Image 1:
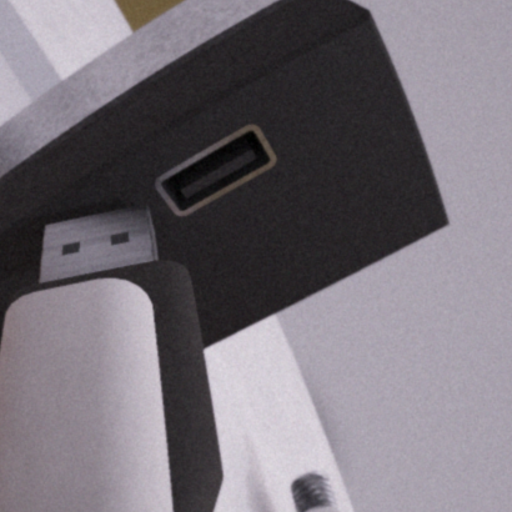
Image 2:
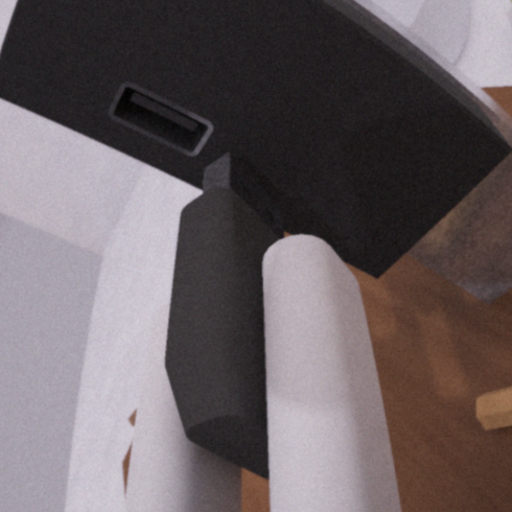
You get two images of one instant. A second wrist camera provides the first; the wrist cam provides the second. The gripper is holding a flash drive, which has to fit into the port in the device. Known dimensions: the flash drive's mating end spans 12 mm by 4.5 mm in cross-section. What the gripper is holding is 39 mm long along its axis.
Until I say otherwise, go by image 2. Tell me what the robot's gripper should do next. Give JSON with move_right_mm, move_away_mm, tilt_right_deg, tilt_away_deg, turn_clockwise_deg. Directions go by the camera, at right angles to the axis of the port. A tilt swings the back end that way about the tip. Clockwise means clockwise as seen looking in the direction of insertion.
{"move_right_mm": -12.8, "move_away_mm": -7.1, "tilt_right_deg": -3, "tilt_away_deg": 2, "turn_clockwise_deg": -22}
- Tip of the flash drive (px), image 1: [99, 229]
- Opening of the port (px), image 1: [215, 171]
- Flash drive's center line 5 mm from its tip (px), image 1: [100, 255]
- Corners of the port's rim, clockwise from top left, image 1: [159, 182], [252, 128], [272, 161], [181, 212]
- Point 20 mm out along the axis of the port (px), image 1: [255, 275]
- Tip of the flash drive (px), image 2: [243, 188]
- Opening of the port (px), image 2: [160, 119]
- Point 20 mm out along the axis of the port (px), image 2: [128, 208]
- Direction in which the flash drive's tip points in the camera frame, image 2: [-0.04, -0.71, 0.70]
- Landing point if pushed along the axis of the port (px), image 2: [244, 179]
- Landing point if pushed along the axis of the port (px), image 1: [99, 218]
